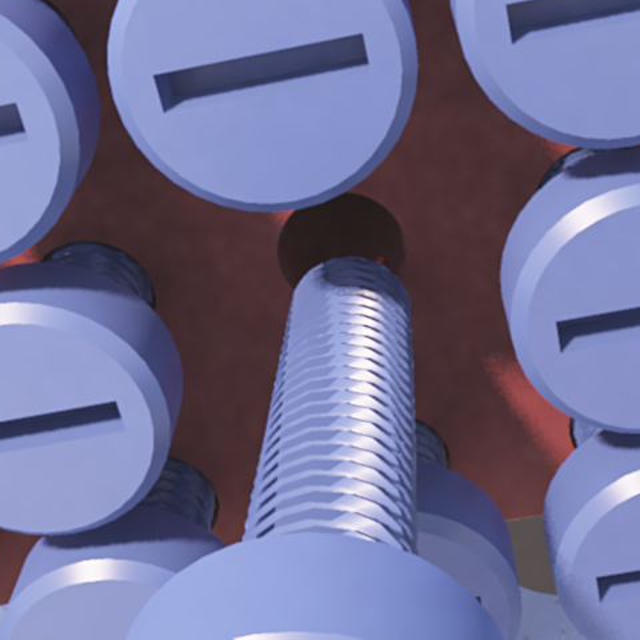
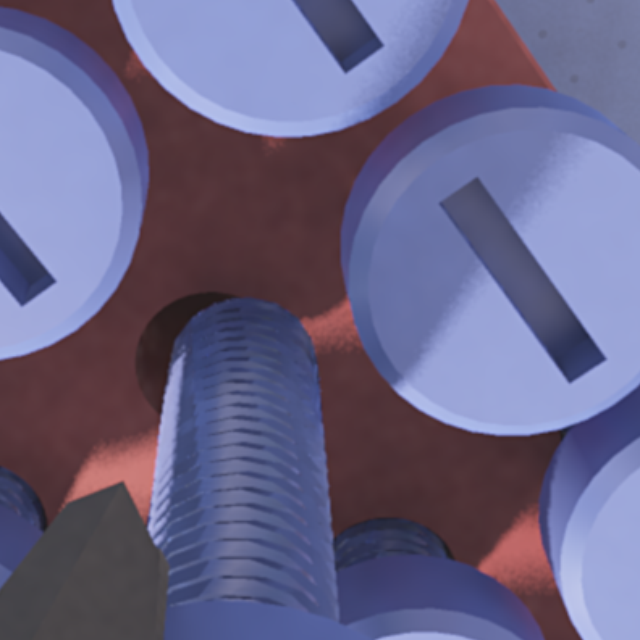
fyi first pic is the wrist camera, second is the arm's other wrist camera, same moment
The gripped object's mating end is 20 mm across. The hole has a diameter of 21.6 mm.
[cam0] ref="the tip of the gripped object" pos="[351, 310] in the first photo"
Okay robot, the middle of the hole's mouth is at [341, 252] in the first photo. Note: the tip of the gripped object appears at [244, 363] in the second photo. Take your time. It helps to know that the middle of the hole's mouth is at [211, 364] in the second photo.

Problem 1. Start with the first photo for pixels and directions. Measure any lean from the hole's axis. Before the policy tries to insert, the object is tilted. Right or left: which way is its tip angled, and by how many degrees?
Right, 2 degrees
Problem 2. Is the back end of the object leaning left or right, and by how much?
Left, 2°
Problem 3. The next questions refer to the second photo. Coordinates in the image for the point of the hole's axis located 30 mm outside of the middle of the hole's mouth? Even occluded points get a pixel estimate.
[207, 454]
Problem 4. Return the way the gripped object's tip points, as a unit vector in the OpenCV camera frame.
[0.02, -0.34, 0.94]
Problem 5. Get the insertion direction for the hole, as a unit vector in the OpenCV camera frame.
[0.00, -0.31, 0.95]
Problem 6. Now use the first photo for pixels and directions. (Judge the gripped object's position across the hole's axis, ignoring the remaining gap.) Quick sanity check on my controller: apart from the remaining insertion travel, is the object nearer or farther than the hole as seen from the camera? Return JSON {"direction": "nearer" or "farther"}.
{"direction": "farther"}
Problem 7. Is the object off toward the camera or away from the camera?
away from the camera
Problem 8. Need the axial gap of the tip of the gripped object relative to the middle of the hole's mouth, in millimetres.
9.8 mm
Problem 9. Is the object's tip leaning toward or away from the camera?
It's leaning away from the camera.
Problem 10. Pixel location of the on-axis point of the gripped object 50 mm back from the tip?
[336, 483]
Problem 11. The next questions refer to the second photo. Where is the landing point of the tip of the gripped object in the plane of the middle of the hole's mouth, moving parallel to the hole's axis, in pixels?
[244, 337]
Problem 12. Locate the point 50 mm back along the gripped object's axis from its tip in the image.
[238, 561]
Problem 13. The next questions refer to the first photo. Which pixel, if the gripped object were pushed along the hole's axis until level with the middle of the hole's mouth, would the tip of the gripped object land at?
[351, 283]
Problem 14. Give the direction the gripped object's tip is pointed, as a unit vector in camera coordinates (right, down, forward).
[0.02, -0.37, 0.93]
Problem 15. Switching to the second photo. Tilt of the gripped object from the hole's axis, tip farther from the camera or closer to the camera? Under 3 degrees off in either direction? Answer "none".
none
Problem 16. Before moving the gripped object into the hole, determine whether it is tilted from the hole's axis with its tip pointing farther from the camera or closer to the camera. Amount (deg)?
Closer, 2 degrees
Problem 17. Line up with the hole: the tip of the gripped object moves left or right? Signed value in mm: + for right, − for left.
-4.6
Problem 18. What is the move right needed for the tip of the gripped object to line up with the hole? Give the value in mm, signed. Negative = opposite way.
-4.6
